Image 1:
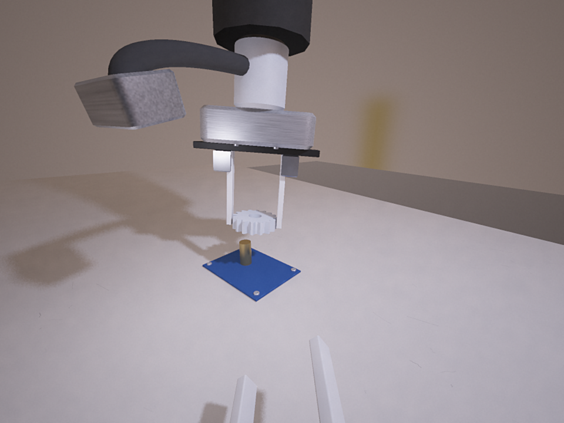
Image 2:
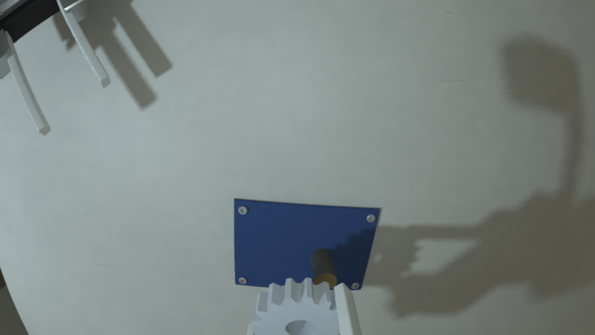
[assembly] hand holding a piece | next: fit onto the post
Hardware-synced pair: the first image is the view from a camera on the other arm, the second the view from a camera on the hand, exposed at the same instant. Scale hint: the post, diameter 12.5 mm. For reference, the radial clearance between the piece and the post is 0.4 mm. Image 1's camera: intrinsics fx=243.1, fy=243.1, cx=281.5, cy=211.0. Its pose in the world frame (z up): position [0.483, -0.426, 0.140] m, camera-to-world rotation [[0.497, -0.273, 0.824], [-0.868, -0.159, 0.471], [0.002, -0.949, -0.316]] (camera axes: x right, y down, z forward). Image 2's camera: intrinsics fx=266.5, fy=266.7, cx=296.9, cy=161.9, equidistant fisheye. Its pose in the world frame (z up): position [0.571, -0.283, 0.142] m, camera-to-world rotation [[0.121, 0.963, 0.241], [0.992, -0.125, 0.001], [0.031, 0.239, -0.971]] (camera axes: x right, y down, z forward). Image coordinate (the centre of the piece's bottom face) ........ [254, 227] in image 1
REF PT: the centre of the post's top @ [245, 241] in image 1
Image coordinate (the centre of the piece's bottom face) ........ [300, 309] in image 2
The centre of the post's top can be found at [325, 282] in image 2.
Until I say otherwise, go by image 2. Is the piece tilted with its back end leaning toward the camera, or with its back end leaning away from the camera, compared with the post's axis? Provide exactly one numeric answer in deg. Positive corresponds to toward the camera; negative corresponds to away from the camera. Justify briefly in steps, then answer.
Leading end at [300, 309]
10 mm back along its center line: [300, 325]
If it were straight, that would be at [301, 324]
The difference has a component of 1.0 px away from the camera
At about 1.39 px/mm, that's 1.0 / 1.39 = 0.7 mm
Its back end leans asin(0.7 / 10) = 4° that way, so its leading end points toward the camera
=> -4

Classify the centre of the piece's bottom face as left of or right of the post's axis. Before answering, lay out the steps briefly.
Leading end at [300, 309], post at [325, 282]
Gap along the axis ≈ 20.4 mm
Pushed straight on, it lands at [298, 283]
Its miss has a component of 26.8 px left
Scale that way ≈ 1.86 px/mm
Offset = 26.8 / 1.86 = 14.4 mm
=> left
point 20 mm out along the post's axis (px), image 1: [244, 224]
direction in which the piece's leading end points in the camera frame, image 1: [-0.07, 0.96, 0.28]
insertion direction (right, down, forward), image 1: [0.00, 0.95, 0.32]
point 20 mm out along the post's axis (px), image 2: [330, 307]
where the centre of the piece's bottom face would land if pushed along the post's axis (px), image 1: [255, 245]
